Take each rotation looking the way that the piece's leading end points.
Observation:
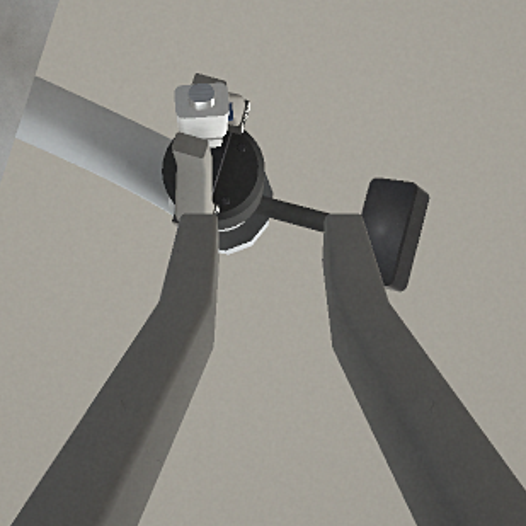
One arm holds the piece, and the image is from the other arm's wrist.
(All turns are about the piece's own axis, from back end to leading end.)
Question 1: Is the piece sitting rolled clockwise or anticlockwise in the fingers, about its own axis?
clockwise
